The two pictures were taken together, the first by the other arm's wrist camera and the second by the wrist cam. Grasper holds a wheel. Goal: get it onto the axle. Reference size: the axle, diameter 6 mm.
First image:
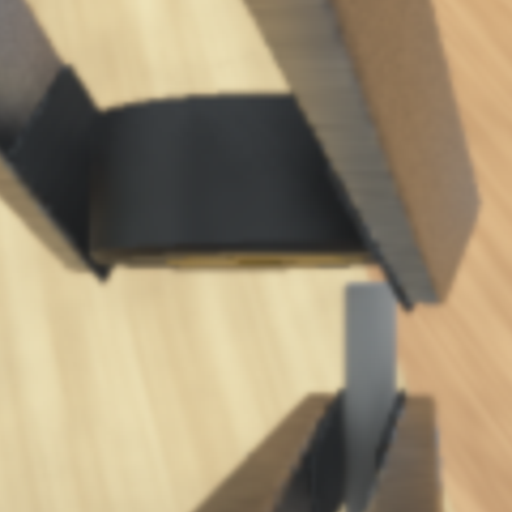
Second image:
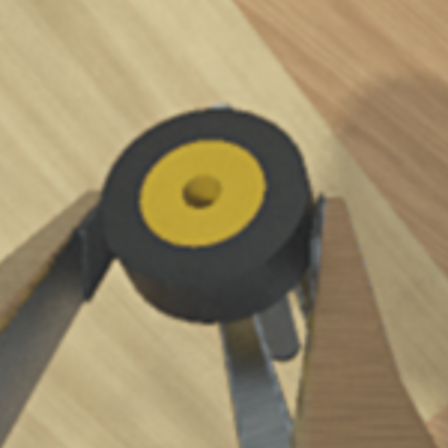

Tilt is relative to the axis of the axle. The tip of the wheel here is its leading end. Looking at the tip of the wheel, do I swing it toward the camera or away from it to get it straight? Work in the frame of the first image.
Away

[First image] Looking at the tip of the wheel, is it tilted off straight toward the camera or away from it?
Toward

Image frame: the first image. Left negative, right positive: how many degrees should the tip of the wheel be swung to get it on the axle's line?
-2°

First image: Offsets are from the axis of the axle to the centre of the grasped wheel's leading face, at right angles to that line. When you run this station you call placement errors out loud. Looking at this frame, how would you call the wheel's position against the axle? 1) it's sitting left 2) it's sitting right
1

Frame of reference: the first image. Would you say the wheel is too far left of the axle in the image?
Yes

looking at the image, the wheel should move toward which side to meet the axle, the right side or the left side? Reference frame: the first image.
the right side

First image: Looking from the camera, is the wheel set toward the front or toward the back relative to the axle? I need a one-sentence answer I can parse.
It is set toward the front.

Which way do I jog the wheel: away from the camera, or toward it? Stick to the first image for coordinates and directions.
away
